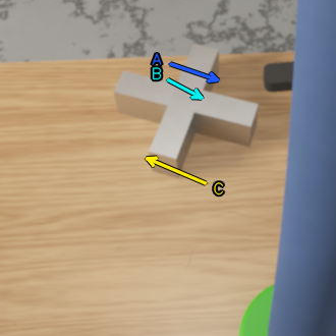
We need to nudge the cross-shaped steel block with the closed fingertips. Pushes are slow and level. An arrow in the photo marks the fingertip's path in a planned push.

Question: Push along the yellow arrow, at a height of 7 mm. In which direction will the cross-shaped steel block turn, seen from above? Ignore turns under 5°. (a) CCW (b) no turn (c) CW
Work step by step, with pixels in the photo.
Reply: The push goes from (205, 183) to (147, 158).
In the photo, it goes mostly left.
The center of mass is at (186, 108). Projected to the push's height, it's at (186, 115).
The push's line passes below the center of mass.
Pushing left, below the center of mass, turns it clockwise.
Answer: c
